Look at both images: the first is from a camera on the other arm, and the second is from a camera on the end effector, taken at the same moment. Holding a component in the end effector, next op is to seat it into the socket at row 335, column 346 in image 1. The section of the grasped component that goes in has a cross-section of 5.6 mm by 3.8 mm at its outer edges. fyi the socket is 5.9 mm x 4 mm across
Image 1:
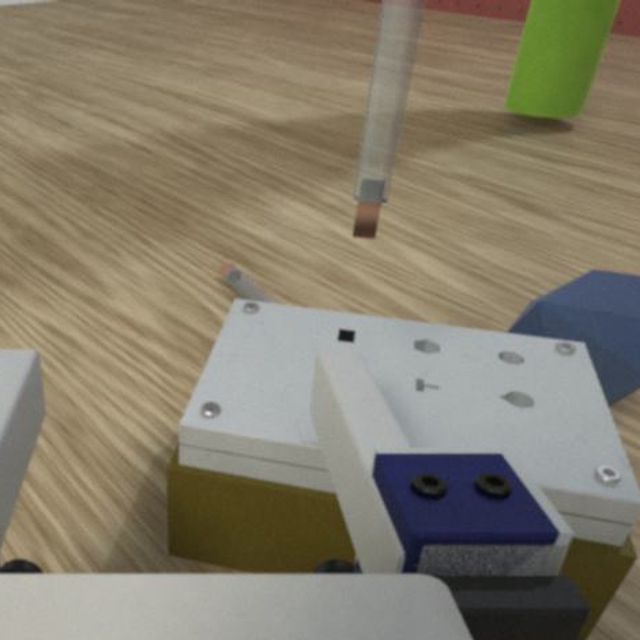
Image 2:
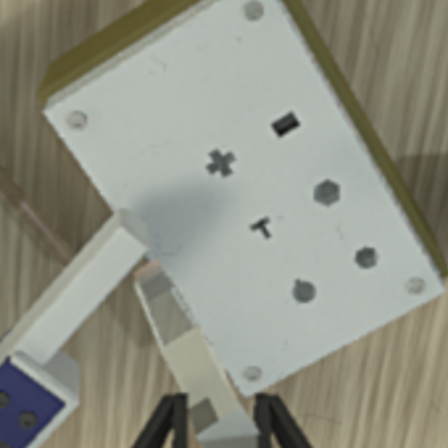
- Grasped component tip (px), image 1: (364, 235)
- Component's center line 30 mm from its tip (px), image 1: (397, 40)
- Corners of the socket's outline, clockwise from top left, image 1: (339, 328), (355, 331), (353, 342), (337, 340)
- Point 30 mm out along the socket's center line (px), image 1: (366, 220)
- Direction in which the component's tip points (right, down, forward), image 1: [-0.06, 0.91, 0.42]
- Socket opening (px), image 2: (285, 124)
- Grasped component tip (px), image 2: (149, 272)
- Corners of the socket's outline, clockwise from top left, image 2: (269, 124), (292, 110), (301, 125), (278, 138)
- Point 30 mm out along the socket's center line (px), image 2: (293, 170)
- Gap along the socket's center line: 40.6 mm
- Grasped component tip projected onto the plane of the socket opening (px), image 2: (157, 200)
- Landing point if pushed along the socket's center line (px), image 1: (333, 417)

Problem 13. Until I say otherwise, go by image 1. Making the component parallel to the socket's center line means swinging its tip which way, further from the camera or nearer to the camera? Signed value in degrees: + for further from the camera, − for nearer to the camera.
13

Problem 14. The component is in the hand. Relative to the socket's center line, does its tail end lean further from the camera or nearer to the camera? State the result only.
Further

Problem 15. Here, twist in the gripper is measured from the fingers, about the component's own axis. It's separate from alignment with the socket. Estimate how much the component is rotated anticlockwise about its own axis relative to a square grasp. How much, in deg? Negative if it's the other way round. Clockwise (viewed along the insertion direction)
31

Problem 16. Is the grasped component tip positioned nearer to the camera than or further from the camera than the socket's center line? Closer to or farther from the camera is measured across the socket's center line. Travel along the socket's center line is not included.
Nearer

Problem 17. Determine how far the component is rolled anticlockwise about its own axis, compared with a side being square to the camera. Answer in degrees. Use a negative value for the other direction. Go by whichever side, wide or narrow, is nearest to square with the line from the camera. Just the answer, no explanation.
-1

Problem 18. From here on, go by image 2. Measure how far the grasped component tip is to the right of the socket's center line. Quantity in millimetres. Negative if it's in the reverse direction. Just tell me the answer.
-29.7
